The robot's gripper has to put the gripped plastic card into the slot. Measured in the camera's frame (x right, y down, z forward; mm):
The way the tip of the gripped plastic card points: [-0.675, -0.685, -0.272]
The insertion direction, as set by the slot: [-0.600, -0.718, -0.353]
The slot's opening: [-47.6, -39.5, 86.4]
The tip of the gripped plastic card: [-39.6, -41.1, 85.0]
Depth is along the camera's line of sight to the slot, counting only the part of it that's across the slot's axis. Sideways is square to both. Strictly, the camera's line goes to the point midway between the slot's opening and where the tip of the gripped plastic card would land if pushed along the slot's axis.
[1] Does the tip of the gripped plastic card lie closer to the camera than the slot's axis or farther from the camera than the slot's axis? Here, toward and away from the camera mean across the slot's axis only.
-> closer
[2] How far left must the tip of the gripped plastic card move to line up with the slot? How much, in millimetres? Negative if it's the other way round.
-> +6.9
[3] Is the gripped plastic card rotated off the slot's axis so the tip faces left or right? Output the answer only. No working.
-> left
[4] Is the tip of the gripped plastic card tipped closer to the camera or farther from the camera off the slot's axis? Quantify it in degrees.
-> farther, 5 degrees
